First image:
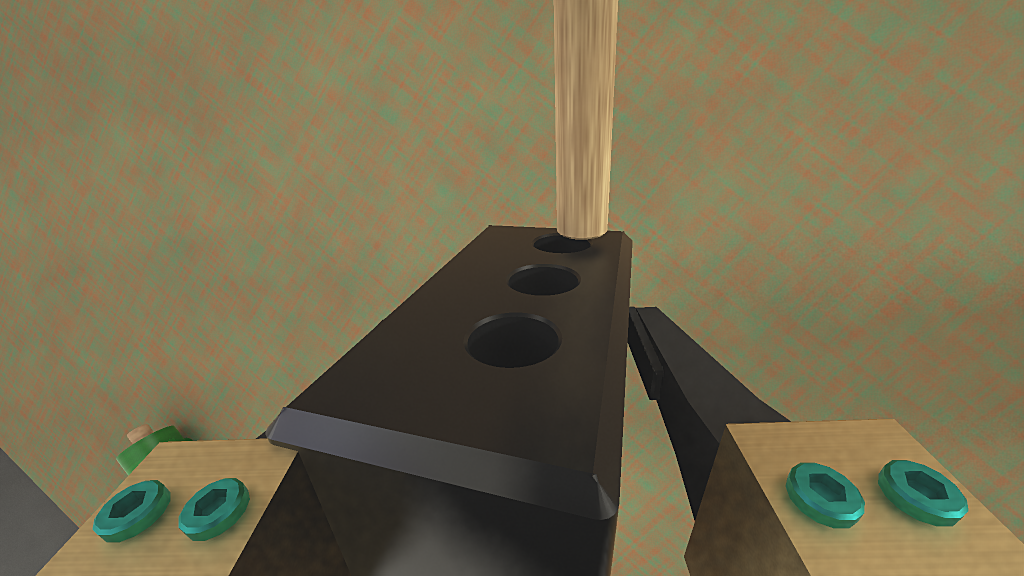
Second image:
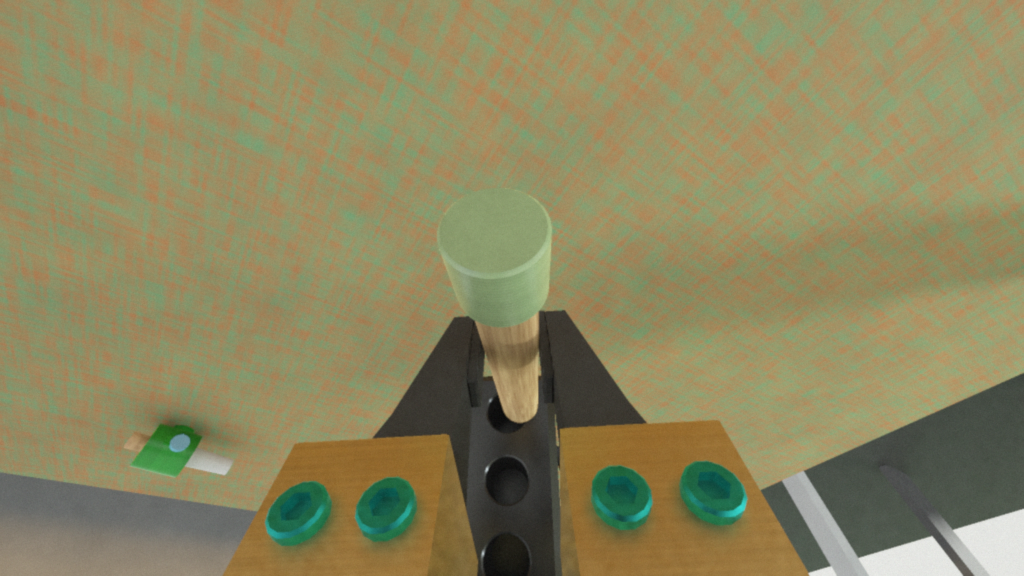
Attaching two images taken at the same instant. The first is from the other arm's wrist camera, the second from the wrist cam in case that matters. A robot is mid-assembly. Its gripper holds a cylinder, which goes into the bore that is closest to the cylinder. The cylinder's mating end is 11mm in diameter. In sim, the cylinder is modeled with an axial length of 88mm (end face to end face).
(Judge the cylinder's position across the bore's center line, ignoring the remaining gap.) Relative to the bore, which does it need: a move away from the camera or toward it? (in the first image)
toward
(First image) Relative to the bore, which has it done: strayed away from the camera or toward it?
away
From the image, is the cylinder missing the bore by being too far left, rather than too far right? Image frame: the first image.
No
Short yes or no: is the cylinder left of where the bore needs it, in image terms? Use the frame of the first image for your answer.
No
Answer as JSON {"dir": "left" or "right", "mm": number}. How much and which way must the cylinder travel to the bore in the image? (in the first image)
{"dir": "left", "mm": 4.4}
